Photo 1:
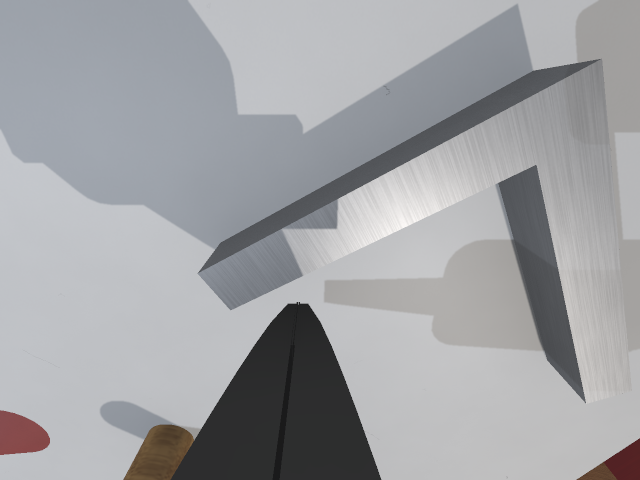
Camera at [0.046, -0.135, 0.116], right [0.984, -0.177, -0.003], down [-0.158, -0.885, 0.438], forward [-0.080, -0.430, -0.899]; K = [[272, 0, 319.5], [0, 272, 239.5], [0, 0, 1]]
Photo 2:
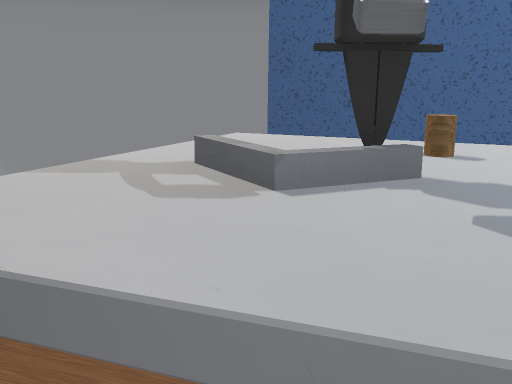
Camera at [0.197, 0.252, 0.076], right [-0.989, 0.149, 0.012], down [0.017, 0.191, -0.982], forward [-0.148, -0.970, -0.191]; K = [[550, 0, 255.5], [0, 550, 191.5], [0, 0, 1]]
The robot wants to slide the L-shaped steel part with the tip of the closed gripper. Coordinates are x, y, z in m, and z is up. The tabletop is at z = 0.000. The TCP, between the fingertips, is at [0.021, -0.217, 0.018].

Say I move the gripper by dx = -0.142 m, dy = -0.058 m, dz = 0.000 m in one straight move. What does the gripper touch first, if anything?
Nothing
